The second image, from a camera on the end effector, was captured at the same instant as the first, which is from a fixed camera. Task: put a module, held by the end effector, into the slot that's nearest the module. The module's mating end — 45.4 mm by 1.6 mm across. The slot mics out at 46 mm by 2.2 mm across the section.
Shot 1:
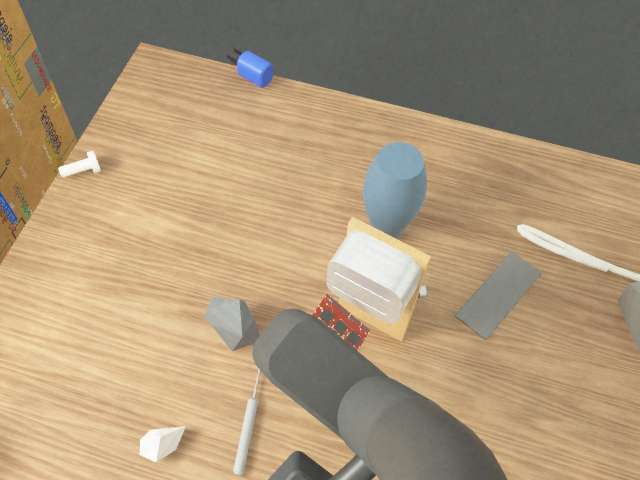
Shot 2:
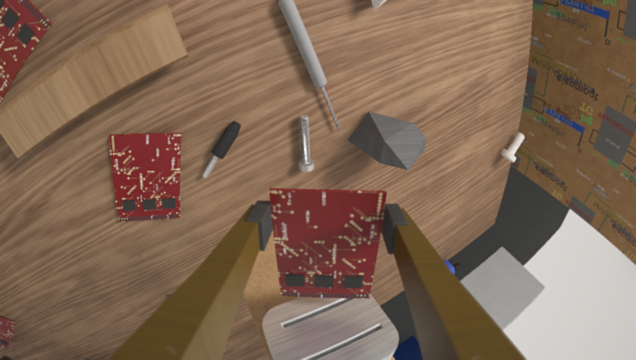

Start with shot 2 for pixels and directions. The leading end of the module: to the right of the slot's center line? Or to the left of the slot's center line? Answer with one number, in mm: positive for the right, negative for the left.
1.4
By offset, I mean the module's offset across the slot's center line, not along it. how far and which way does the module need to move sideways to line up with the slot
1.4 mm left
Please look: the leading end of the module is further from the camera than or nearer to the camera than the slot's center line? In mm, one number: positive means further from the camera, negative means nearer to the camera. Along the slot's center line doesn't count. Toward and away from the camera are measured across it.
0.4
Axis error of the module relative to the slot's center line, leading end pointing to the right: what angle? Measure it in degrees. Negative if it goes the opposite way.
0
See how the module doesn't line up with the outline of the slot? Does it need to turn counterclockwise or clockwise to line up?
counterclockwise
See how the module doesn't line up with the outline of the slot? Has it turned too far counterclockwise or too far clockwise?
clockwise
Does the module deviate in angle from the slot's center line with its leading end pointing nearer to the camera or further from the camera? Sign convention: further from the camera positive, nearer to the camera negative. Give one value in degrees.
-6
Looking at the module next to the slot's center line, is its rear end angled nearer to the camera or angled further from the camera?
Further
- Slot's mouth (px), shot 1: (358, 300)
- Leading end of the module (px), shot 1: (348, 312)
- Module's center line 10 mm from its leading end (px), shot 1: (341, 322)
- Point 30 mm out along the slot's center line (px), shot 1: (339, 330)
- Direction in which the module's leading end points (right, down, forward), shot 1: [0.55, -0.75, 0.37]
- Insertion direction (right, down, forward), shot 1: [0.51, -0.73, 0.46]
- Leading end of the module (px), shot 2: (325, 297)
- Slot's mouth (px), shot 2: (322, 310)
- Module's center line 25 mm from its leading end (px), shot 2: (326, 263)
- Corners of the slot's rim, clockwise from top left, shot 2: (282, 324), (357, 292), (359, 295), (283, 327)
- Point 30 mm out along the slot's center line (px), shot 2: (322, 278)
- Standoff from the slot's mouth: 13.2 mm
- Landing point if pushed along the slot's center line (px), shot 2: (324, 309)
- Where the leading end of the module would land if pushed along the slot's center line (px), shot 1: (357, 299)
